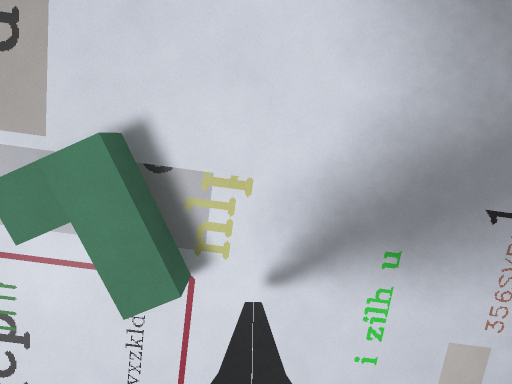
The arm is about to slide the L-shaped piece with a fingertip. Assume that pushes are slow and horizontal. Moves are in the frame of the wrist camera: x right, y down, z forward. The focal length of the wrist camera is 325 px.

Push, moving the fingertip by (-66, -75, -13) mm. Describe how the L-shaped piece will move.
It slides, and turns counterclockwise by about 10° (seen from above).

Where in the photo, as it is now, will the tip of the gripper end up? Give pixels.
(86, 129)
